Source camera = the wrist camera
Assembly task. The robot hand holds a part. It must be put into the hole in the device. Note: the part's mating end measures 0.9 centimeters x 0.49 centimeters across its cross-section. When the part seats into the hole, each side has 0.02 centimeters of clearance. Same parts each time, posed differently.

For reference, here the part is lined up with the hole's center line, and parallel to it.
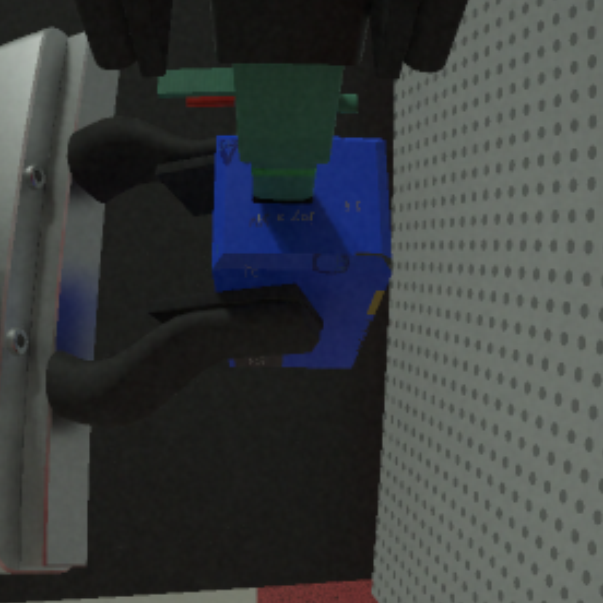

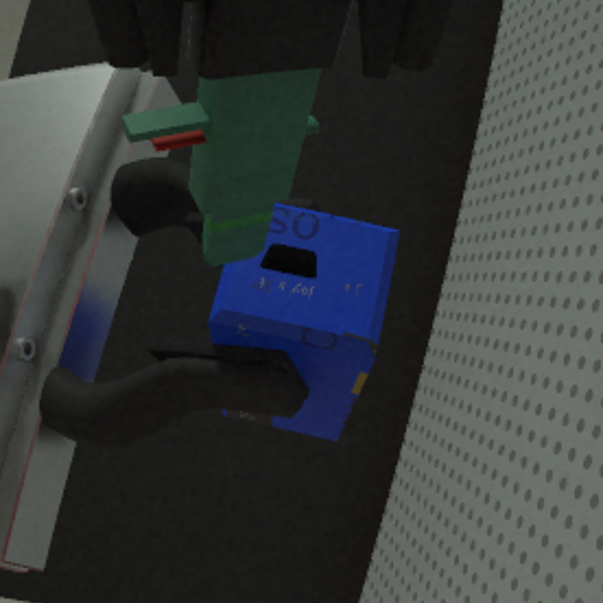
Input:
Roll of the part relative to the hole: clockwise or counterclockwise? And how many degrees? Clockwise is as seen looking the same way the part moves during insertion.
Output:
34° counterclockwise
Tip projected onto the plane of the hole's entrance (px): (231, 285)
